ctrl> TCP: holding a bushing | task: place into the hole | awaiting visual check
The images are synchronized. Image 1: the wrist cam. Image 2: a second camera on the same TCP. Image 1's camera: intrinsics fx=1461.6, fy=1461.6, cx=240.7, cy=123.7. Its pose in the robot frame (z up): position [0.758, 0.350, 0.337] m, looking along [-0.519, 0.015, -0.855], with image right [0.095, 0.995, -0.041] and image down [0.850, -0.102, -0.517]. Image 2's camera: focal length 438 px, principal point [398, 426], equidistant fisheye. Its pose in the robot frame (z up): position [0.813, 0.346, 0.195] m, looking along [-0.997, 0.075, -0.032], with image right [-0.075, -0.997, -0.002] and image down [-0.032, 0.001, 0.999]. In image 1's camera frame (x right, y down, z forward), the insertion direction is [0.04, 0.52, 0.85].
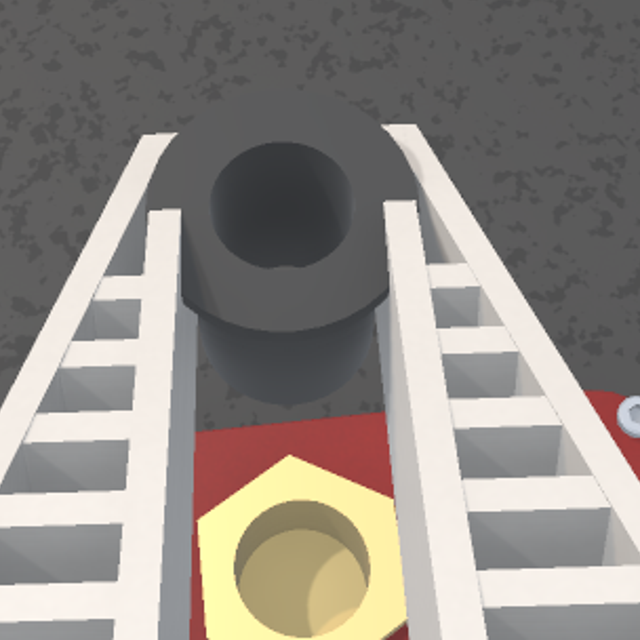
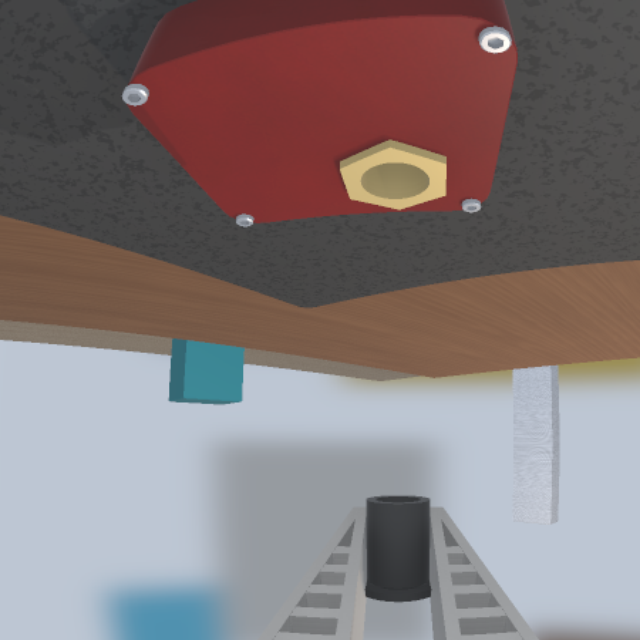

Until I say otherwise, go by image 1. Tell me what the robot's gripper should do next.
It's lined up and straight, so slide it straight in.
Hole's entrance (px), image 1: [301, 567]
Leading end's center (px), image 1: [286, 322]
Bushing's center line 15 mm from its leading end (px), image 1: [283, 251]
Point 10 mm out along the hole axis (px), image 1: [301, 548]
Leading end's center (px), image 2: [398, 499]
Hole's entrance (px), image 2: [395, 181]
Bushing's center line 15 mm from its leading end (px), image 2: [398, 556]
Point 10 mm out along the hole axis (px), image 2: [395, 210]
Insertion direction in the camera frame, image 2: [0.00, -1.00, 0.03]
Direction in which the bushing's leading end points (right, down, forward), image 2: [0.00, -1.00, 0.03]
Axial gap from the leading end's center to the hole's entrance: 89.2 mm
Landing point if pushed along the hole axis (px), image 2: [398, 181]
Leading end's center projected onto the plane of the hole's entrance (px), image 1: [295, 567]
